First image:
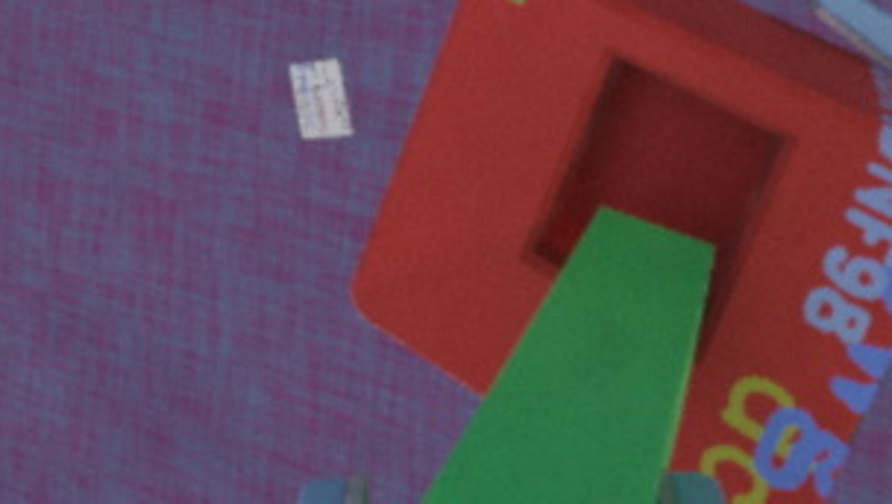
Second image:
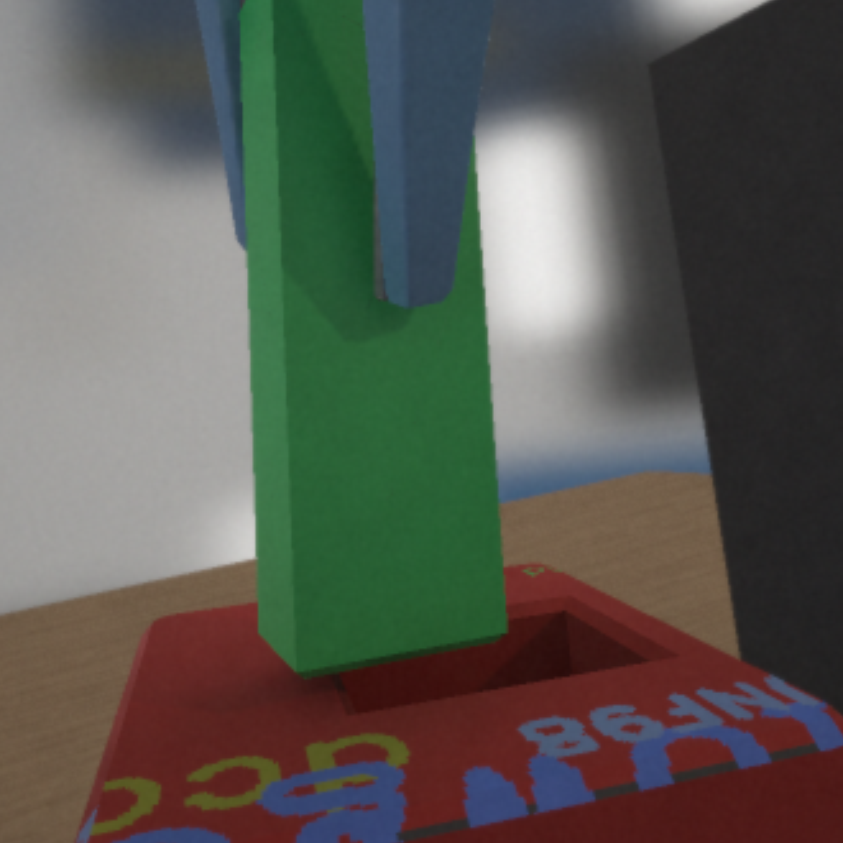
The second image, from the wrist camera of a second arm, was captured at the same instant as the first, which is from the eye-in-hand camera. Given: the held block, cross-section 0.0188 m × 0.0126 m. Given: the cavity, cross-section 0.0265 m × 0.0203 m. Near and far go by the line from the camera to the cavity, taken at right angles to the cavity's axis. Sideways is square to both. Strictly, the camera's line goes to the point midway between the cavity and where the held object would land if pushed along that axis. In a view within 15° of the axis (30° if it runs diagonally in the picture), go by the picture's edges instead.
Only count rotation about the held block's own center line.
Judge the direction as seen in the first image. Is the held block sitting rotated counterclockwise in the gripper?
no
